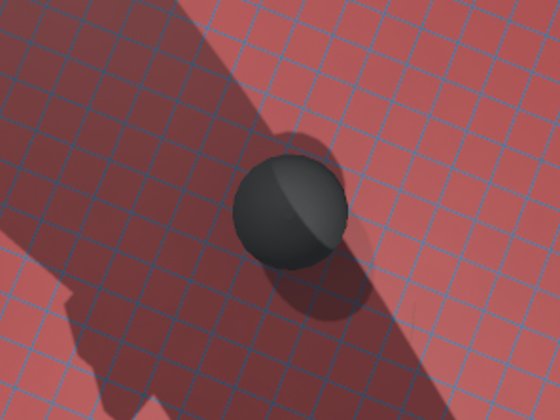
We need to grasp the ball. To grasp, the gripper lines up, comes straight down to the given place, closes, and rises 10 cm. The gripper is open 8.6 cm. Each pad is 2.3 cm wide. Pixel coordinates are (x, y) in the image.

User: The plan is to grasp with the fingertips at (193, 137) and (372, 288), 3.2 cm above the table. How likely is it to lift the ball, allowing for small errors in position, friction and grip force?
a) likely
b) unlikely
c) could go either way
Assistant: c
